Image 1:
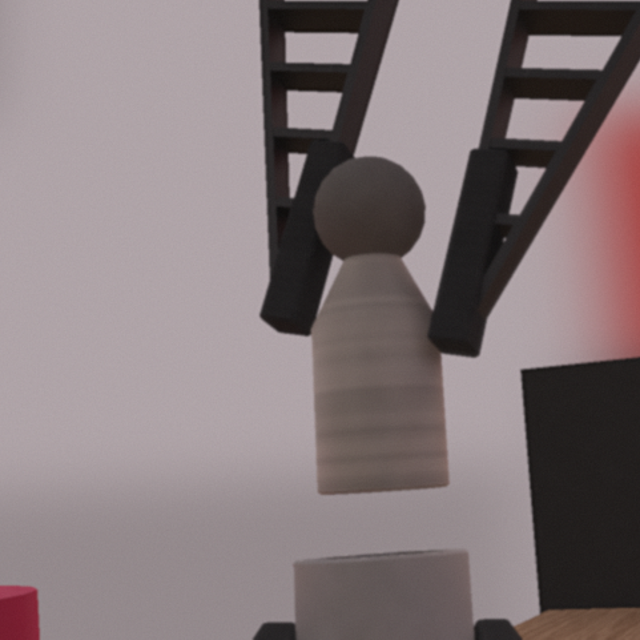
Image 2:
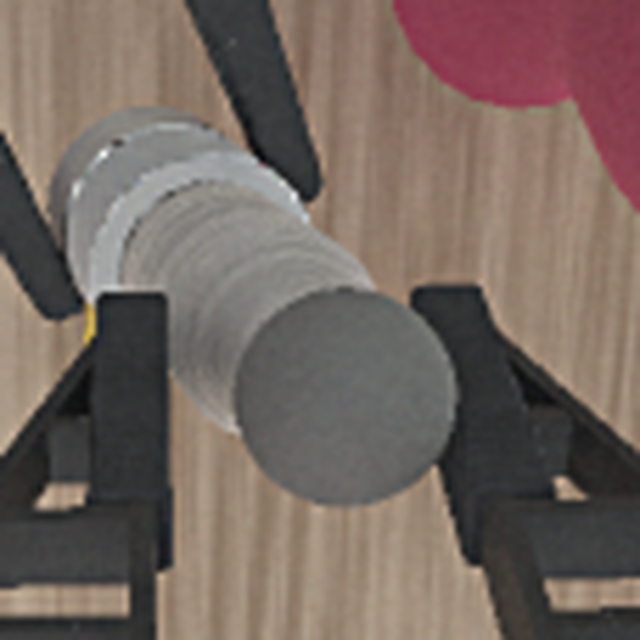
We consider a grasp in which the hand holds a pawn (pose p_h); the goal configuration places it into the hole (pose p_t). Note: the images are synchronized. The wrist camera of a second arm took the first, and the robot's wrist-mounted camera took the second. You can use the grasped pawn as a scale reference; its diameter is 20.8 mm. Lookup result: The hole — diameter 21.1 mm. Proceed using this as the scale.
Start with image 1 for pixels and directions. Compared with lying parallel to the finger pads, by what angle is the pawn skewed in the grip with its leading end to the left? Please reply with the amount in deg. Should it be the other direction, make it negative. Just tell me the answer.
-12
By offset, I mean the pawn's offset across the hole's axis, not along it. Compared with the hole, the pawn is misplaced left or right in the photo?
Right
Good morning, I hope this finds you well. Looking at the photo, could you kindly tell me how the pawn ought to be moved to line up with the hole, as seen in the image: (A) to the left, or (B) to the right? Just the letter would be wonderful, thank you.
A
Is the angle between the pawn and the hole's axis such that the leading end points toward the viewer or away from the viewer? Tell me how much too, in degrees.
3° away
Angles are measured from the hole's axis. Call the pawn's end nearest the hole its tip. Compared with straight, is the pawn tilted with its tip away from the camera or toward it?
It's tilted with its tip away from the camera.
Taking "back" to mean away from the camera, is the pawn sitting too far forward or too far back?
too far forward
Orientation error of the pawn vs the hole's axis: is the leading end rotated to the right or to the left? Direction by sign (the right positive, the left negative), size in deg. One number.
0
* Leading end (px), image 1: [383, 490]
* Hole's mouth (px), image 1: [381, 554]
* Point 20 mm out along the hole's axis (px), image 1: [375, 426]
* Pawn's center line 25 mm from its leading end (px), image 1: [375, 333]
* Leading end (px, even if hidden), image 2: [212, 274]
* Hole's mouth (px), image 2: [205, 268]
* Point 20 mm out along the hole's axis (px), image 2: [255, 320]
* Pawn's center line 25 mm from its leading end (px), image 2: [275, 334]
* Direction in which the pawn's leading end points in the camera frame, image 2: [-0.18, -0.30, 0.94]
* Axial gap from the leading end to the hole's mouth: 10 mm
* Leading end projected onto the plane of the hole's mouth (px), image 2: [189, 251]
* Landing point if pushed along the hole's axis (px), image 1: [387, 554]
